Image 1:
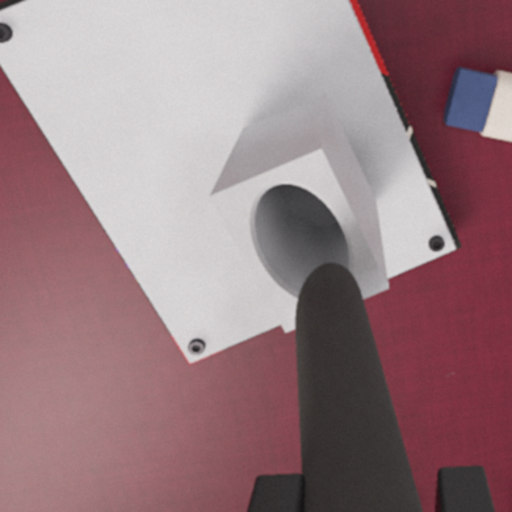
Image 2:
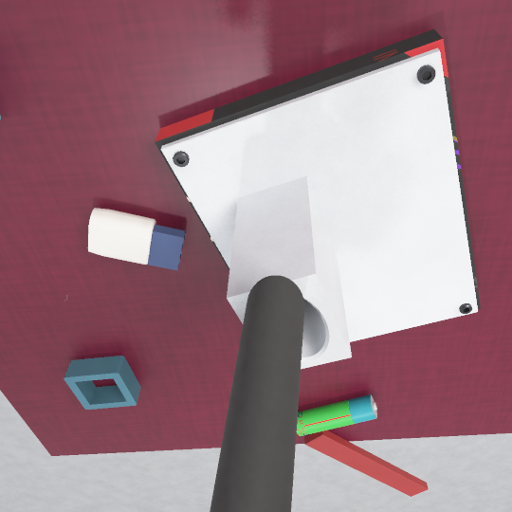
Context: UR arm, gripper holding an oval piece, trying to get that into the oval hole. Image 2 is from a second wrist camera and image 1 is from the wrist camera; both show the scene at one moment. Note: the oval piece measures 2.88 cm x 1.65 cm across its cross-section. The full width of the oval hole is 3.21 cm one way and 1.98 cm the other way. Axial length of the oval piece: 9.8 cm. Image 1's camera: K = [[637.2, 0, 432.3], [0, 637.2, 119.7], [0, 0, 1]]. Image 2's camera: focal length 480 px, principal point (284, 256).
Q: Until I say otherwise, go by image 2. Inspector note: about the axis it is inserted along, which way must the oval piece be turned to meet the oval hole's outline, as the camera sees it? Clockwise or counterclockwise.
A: counterclockwise
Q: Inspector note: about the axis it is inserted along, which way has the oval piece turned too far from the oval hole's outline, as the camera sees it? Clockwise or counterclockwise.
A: clockwise
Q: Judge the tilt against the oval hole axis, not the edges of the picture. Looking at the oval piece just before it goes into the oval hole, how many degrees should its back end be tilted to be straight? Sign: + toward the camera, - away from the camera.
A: +5°
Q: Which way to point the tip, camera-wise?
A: Away from the camera.
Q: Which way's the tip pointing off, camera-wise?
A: Toward the camera.
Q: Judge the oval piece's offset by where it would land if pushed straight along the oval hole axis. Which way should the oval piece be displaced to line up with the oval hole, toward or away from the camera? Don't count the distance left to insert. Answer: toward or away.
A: away
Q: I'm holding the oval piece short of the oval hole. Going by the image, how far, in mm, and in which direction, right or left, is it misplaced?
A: 5.1 mm, left
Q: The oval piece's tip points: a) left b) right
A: b
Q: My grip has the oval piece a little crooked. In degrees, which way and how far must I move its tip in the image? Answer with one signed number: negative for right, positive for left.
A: 5°
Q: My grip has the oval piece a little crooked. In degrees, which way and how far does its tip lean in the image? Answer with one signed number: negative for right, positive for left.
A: -5°
